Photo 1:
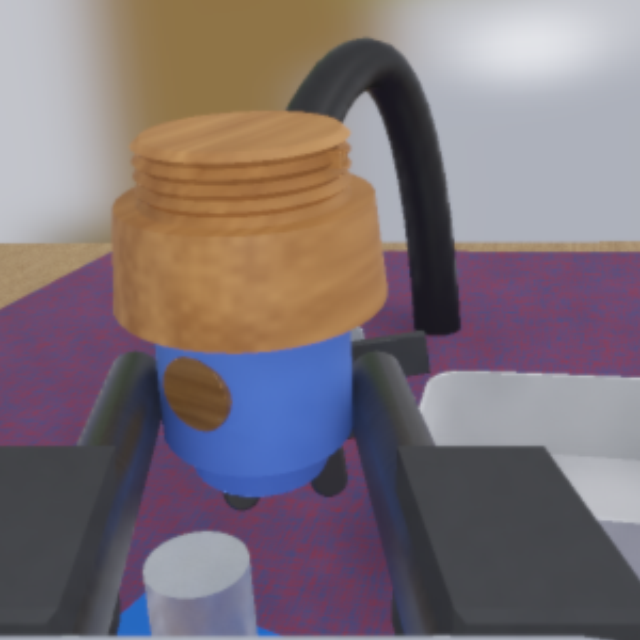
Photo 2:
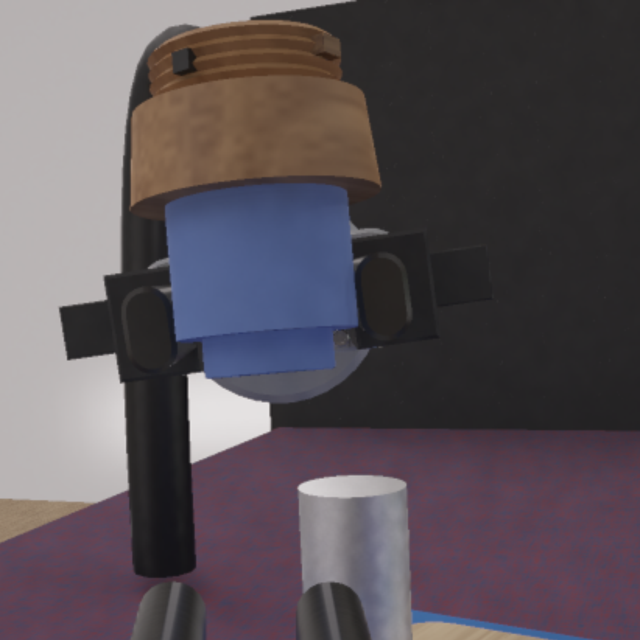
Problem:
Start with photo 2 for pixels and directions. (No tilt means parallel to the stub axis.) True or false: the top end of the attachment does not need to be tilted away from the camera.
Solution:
True

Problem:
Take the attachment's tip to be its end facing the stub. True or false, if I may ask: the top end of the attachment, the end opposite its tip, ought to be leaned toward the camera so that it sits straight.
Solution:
True

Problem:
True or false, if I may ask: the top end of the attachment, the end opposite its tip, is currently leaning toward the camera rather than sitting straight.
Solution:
False

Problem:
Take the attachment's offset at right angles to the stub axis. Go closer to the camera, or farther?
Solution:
Closer.

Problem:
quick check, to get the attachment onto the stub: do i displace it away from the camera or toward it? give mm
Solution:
toward the camera, 2 mm

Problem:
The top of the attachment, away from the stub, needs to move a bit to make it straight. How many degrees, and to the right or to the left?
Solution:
2° to the right

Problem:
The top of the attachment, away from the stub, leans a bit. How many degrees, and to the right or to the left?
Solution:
2° to the left

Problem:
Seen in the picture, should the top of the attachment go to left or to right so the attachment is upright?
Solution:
right

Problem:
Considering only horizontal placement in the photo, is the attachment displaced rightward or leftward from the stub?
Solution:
It's displaced leftward.
